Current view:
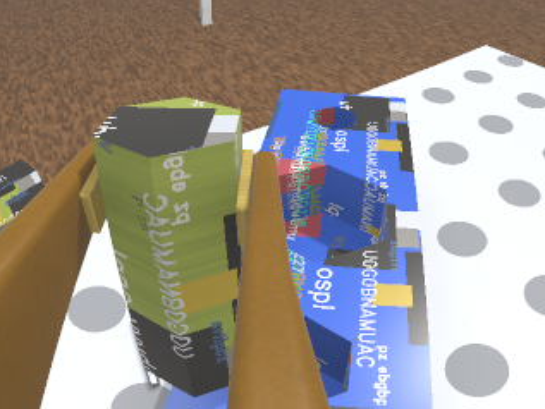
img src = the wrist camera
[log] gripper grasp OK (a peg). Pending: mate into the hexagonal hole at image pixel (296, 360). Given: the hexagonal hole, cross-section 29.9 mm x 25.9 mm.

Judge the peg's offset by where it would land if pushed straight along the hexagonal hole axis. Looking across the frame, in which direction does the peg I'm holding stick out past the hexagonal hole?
To the left.
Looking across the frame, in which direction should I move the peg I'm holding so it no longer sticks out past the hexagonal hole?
To the right.
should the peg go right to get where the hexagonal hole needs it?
yes
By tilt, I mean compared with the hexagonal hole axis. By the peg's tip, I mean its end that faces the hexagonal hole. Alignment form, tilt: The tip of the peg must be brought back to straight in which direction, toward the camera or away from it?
The tip must be brought back 10° away from the camera.
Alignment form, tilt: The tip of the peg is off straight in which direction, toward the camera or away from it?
The tip is off straight by 10° toward the camera.
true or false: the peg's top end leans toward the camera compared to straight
false
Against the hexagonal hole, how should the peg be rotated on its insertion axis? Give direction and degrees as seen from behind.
Clockwise 9°
